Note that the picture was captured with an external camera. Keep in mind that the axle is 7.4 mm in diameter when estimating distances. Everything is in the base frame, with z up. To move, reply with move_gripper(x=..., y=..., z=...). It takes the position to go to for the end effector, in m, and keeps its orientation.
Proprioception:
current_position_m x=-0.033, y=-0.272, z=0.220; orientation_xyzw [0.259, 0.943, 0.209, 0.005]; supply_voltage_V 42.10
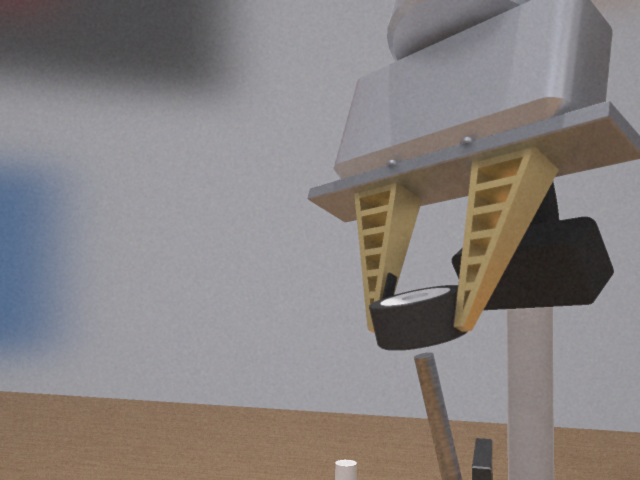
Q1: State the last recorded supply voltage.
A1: 42.10 V

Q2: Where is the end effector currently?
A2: x=-0.033, y=-0.272, z=0.220

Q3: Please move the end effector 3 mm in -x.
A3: move_gripper(x=-0.036, y=-0.272, z=0.220)
